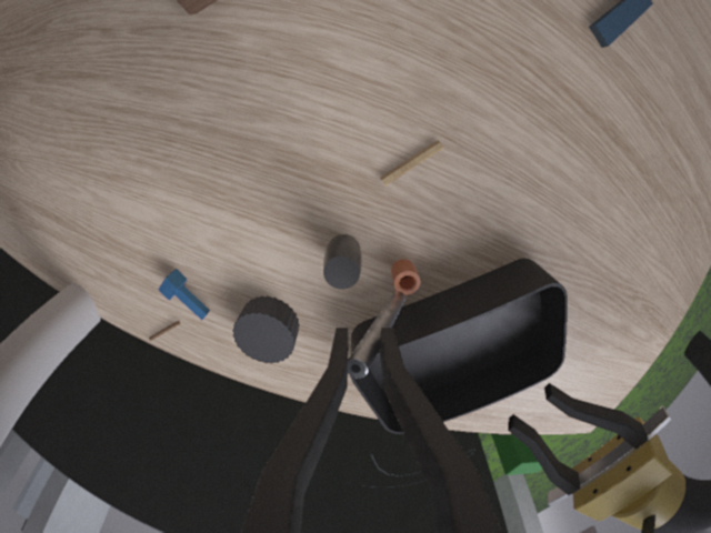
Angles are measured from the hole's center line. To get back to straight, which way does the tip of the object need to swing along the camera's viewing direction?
Toward the camera
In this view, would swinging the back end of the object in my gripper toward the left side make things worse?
Yes
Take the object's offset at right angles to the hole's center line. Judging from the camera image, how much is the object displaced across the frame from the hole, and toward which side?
9 mm toward the left
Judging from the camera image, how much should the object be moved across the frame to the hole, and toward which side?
9 mm toward the right
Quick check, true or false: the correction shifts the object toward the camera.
True
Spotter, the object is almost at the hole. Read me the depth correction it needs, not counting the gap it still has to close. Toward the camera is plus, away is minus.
+4 mm
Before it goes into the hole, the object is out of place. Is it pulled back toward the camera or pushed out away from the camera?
Pushed out
